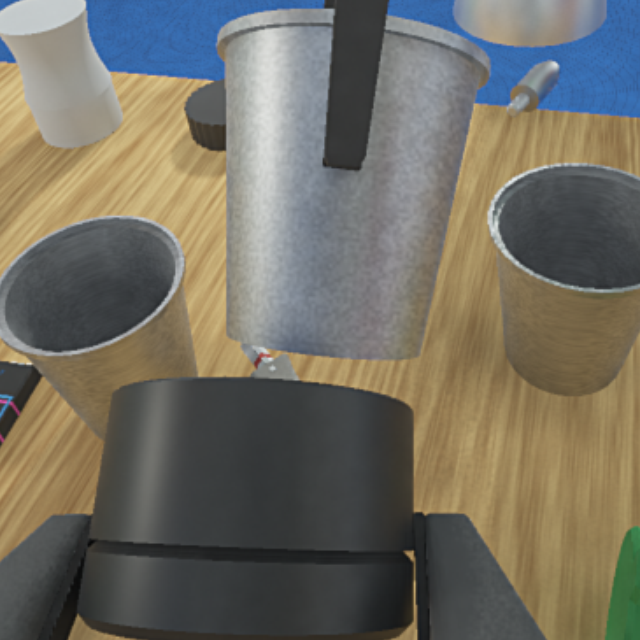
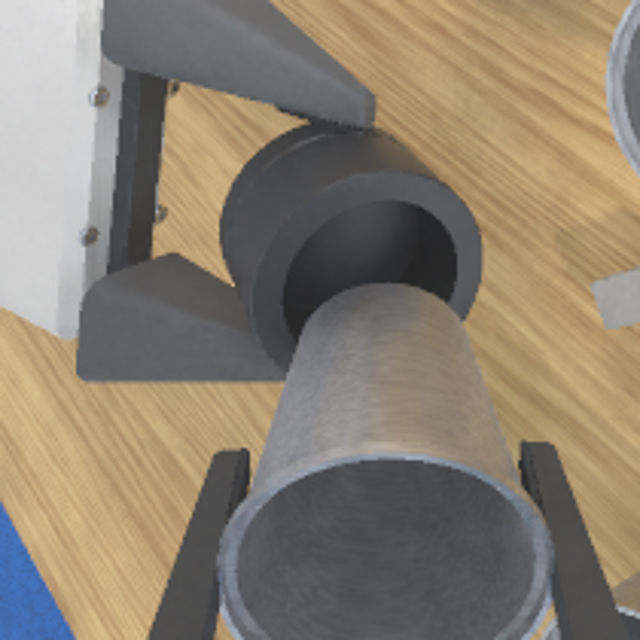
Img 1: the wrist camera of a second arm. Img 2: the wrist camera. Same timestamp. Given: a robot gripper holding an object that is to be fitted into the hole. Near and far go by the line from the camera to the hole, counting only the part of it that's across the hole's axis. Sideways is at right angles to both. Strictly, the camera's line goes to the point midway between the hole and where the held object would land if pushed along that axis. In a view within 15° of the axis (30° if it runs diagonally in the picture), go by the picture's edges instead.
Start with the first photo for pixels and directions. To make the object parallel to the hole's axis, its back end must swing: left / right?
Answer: left

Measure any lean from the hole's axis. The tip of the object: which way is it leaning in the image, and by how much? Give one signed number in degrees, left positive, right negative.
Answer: 3°

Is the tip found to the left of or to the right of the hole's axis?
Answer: right

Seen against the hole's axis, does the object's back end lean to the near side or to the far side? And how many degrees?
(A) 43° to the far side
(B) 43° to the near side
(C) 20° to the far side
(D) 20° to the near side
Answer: D

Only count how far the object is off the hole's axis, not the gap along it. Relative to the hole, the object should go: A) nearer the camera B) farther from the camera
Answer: B
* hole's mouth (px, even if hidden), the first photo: (264, 405)
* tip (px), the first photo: (323, 343)
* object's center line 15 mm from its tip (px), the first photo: (332, 253)
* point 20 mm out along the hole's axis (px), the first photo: (274, 287)
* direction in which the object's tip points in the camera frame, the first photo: [-0.11, 0.99, -0.06]
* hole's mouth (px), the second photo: (373, 285)
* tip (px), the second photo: (384, 356)
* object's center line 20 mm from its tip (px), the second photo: (385, 434)
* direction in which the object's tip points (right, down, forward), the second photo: [-0.04, -0.38, 0.92]
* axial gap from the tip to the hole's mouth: 10.3 mm
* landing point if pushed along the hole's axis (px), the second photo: (365, 327)
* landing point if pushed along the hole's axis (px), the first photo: (320, 406)

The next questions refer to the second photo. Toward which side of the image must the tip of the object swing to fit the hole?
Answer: Left

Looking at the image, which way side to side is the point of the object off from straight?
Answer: Right

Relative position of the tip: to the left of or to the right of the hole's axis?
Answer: left

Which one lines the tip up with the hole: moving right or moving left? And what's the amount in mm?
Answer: right, 5.7 mm
